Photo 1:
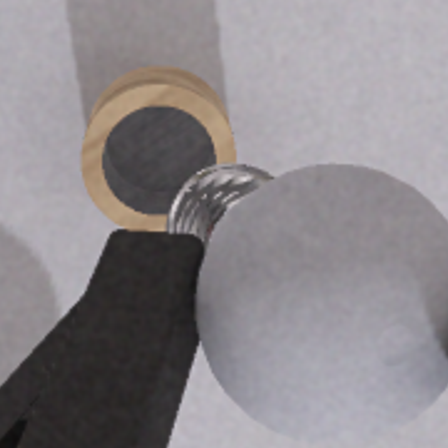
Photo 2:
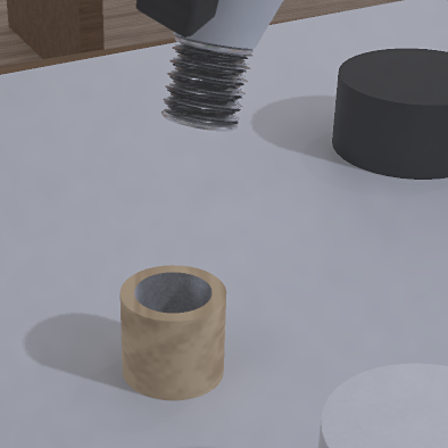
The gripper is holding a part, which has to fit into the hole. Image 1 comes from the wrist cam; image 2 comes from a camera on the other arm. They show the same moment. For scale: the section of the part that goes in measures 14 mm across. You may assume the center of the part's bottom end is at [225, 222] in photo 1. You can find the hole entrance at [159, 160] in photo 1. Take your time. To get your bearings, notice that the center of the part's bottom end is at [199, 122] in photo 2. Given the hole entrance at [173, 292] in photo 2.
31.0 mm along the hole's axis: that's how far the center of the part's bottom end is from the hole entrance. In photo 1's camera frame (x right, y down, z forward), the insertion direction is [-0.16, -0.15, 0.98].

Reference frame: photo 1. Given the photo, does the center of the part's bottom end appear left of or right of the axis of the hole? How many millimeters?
7.1 mm right
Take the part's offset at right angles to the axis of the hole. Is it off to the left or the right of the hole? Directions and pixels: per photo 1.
right
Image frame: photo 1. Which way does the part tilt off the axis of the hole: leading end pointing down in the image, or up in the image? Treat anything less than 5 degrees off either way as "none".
none
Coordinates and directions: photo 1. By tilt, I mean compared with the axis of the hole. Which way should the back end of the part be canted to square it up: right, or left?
It should be canted left.
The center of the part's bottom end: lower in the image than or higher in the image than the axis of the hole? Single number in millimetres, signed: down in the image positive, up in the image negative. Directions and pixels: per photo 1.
0.6
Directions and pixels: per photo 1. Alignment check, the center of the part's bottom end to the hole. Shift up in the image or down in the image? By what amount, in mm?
0.6 mm up
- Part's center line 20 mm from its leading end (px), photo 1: [295, 273]
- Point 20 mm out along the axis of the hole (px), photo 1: [159, 196]
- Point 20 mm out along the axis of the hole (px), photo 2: [173, 194]
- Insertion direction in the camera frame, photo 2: [0.02, 0.83, 0.55]
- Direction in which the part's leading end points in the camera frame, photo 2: [-0.16, 0.93, 0.34]
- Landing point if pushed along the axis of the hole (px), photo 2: [196, 276]
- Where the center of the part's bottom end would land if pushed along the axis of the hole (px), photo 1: [215, 163]
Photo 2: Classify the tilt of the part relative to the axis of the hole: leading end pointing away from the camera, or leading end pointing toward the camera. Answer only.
Toward
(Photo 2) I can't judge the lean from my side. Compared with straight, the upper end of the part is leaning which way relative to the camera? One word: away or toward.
away
